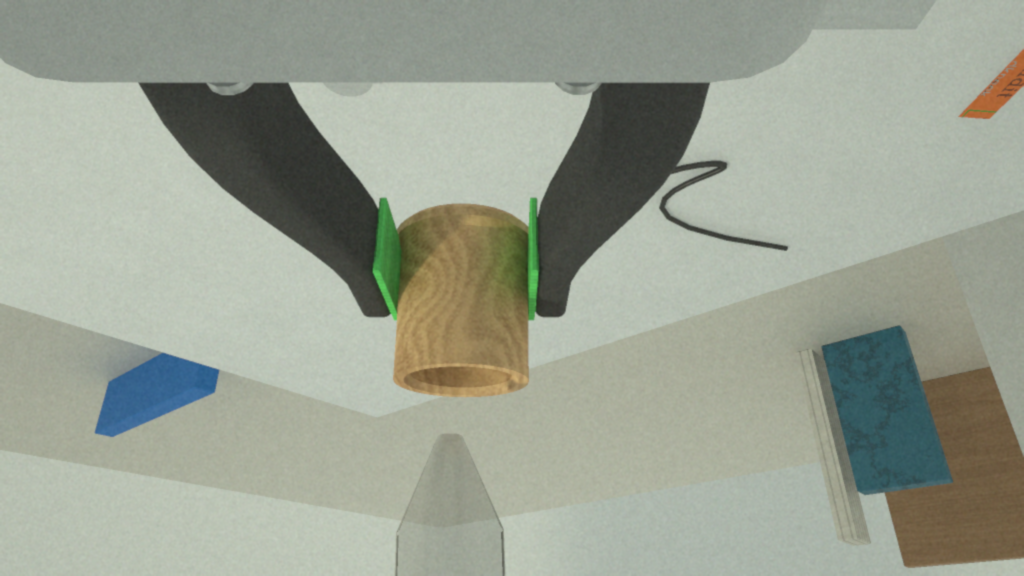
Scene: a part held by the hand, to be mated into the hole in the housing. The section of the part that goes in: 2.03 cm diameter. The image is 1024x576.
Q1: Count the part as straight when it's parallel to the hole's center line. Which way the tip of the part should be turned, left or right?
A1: It should be turned to the right.
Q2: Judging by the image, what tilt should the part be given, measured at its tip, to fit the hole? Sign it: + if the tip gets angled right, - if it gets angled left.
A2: 2.1°
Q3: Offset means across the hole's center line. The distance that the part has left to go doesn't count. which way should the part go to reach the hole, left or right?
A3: right
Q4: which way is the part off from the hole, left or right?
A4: left
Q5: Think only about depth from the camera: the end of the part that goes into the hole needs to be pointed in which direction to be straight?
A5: Toward the camera
